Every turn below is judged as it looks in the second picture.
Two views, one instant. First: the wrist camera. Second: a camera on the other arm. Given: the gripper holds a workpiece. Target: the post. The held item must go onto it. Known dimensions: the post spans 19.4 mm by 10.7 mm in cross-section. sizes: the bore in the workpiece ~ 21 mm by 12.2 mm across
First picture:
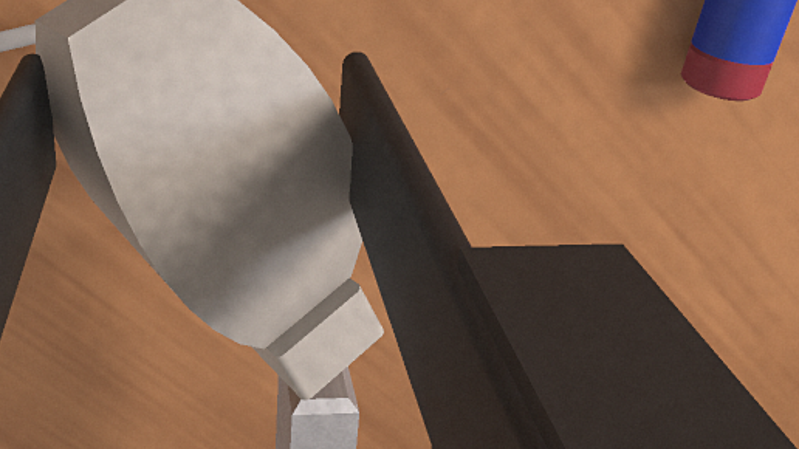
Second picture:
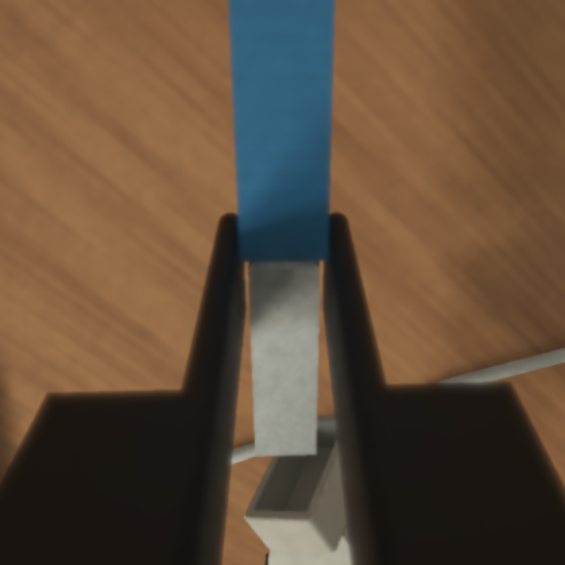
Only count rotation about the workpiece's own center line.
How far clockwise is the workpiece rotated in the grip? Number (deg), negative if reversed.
26

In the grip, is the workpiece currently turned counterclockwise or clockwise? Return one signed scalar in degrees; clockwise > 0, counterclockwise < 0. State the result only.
26
